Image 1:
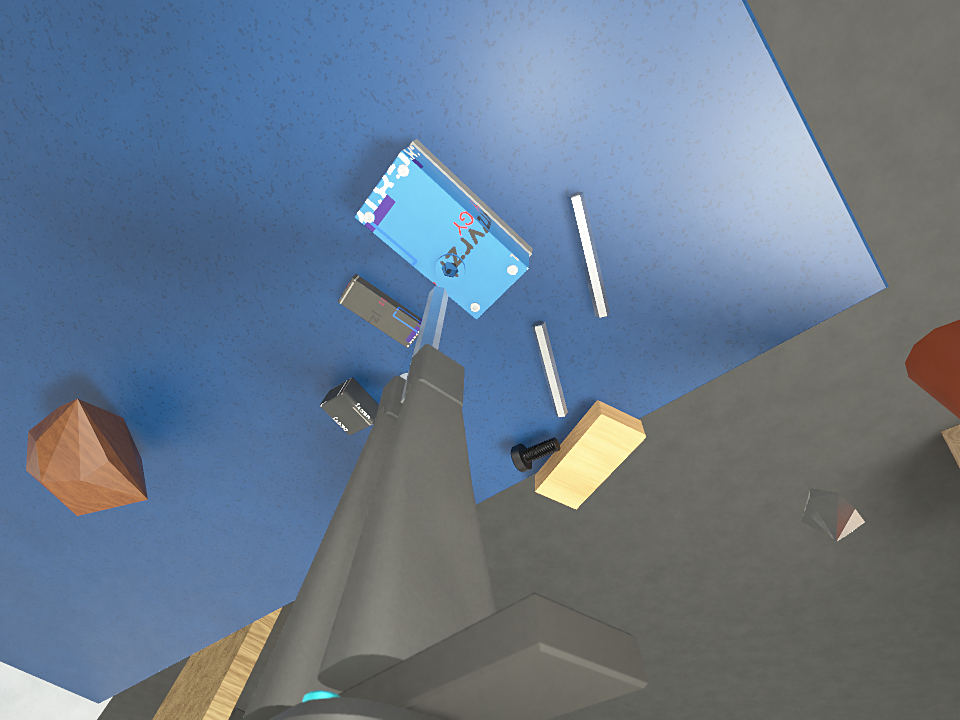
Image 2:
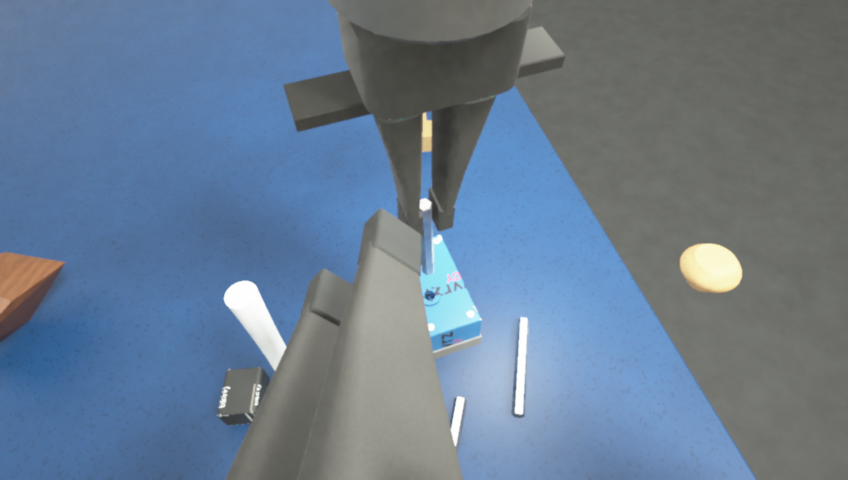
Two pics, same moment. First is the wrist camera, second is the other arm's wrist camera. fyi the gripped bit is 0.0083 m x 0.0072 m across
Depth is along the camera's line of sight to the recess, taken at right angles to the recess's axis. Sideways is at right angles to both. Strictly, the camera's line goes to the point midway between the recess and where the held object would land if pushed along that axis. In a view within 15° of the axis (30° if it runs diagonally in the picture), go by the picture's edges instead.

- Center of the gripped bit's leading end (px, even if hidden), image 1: (439, 293)
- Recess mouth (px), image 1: (450, 269)
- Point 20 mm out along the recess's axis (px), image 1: (442, 285)
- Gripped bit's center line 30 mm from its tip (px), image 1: (429, 333)
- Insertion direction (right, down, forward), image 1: [0.11, -0.53, 0.84]
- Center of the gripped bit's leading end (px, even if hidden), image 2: (428, 270)
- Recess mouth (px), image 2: (429, 295)
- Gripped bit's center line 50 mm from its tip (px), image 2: (425, 225)
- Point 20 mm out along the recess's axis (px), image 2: (428, 278)
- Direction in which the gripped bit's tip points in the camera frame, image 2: [0.04, 0.54, 0.84]
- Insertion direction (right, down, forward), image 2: [0.04, 0.64, 0.77]
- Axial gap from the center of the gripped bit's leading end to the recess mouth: 29 mm
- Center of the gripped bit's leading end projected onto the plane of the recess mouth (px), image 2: (429, 295)
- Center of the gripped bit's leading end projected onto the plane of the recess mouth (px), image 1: (450, 269)

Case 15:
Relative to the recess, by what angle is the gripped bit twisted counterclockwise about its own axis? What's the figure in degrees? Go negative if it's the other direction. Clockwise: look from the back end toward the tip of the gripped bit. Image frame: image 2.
+0.8

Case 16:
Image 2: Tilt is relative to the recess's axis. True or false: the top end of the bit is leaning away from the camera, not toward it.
False
